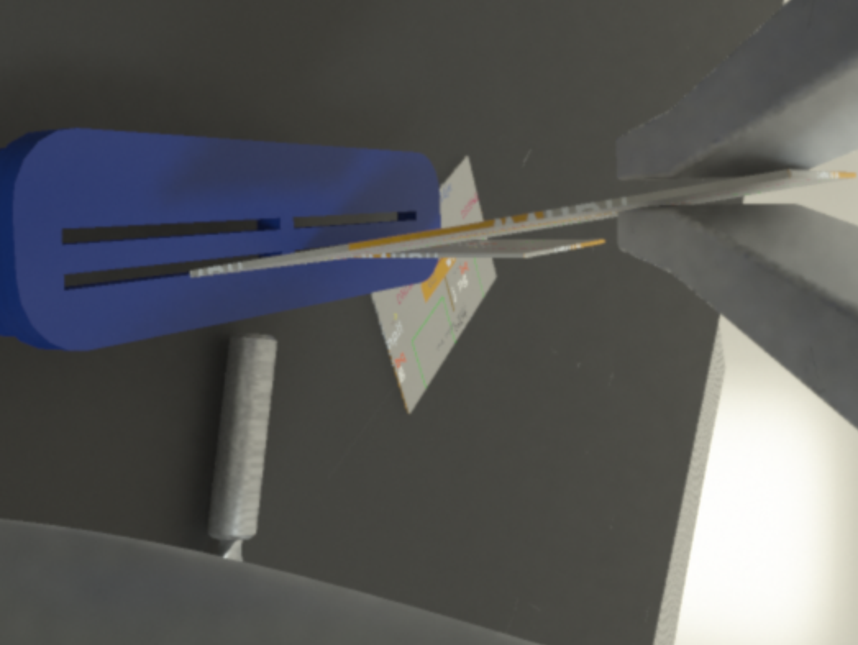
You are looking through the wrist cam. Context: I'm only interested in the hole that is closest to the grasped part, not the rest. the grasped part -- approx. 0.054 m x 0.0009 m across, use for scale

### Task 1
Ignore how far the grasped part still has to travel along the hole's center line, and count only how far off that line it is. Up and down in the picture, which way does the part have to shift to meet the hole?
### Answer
Down
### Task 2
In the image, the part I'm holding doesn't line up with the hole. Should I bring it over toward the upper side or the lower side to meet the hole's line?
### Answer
lower
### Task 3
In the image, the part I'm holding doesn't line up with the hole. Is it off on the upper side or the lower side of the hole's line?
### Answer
upper
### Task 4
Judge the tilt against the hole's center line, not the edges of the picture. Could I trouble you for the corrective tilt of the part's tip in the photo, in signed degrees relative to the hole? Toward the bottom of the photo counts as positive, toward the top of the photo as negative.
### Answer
-7.5°
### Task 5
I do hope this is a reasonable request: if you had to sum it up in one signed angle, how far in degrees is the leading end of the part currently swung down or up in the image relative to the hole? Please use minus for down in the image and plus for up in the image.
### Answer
-7.5°
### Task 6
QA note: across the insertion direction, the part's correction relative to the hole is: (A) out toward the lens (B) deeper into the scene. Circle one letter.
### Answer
B
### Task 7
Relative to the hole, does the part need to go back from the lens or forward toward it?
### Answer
Back from the lens, 1.0 mm.
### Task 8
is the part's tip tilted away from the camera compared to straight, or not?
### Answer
yes
